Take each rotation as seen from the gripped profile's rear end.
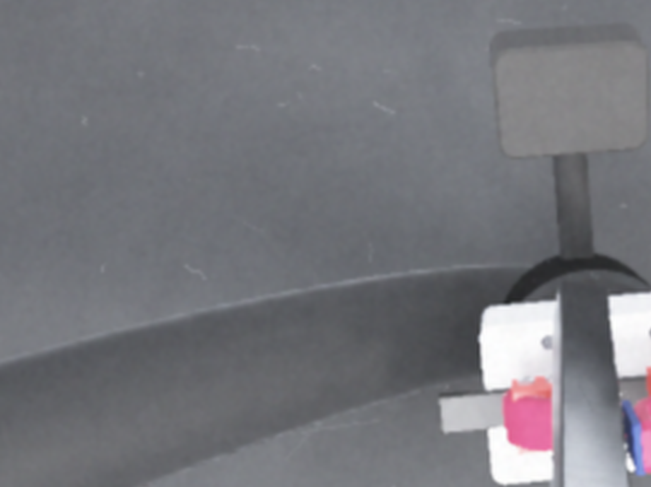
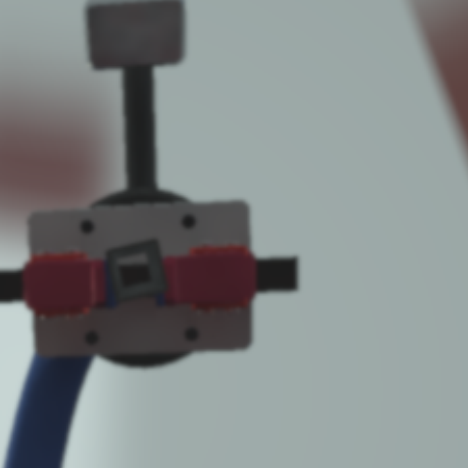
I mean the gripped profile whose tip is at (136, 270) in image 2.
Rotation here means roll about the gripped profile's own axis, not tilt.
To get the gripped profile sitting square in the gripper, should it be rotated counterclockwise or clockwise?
Counterclockwise
